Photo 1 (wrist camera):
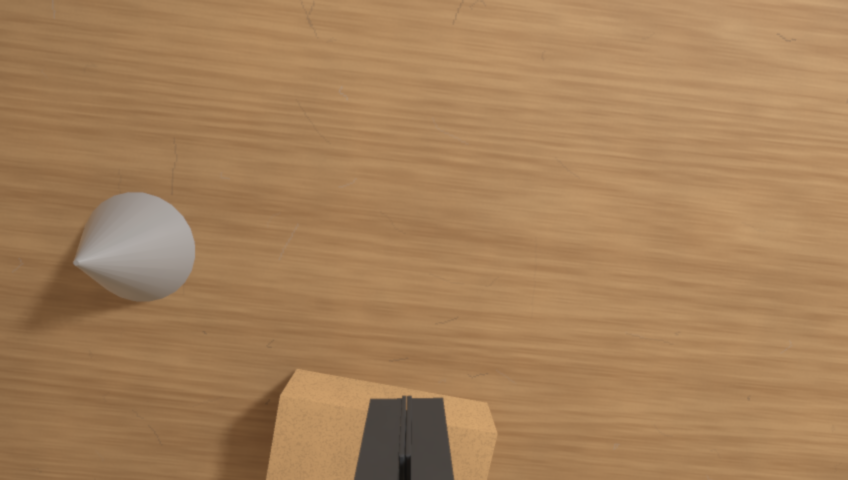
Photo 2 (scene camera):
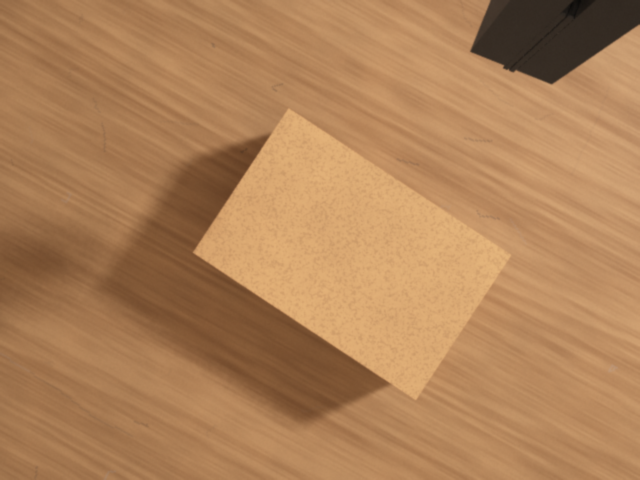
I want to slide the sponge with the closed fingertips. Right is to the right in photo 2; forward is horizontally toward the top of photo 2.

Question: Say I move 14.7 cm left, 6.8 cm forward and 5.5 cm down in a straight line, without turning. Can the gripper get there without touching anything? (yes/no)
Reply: yes
